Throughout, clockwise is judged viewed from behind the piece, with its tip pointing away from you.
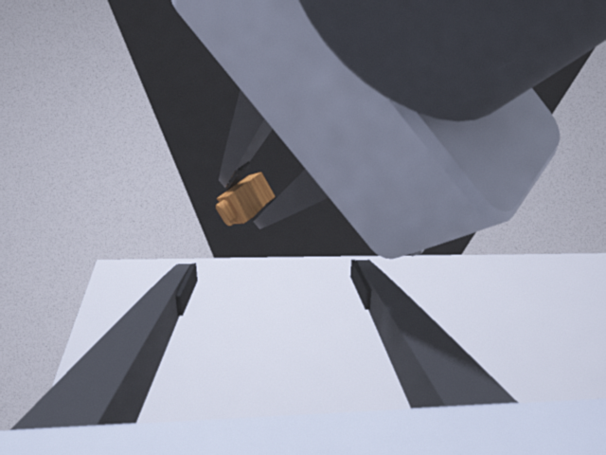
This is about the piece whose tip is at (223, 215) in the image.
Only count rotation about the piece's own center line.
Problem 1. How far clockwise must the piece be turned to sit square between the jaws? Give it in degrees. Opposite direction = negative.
18.9
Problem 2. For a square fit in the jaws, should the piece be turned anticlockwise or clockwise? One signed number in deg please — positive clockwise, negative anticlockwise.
18.9
